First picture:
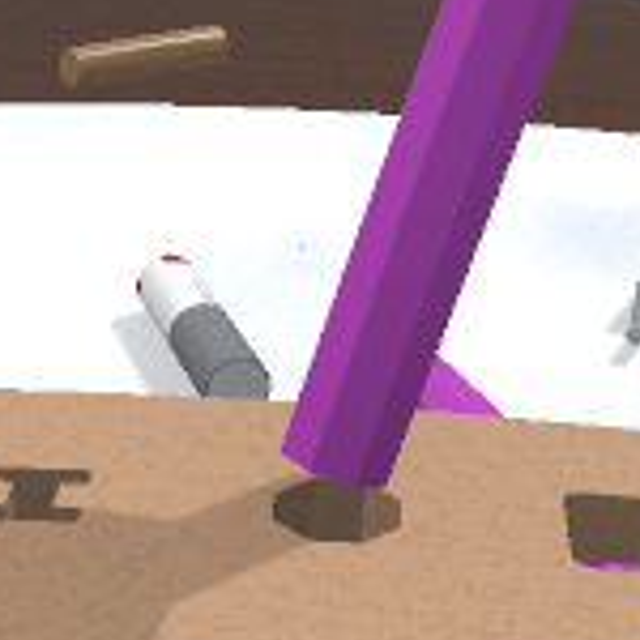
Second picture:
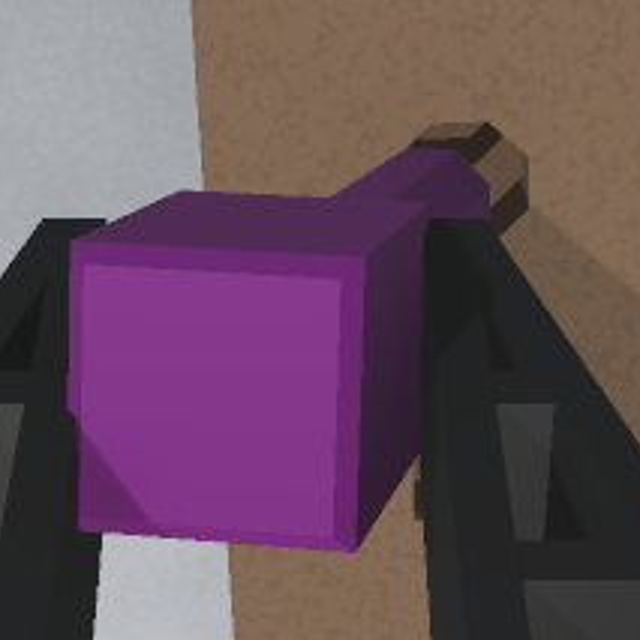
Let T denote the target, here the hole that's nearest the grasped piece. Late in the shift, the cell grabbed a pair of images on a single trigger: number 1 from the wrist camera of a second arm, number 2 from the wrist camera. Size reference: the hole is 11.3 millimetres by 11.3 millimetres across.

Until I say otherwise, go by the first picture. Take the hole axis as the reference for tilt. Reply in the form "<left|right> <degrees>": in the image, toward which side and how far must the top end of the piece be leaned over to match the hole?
left 15
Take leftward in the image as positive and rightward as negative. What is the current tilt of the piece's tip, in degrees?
15°
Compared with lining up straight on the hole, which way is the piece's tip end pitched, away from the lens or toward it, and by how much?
Toward the lens, 10°
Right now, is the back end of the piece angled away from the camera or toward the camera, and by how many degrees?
Away from the camera, 10 degrees
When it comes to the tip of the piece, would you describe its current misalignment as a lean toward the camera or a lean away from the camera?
Toward
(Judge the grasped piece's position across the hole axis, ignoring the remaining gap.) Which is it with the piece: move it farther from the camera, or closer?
Move it closer to the camera, 2.7 mm.
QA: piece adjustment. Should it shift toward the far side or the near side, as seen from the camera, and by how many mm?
Near side, 2.7 mm
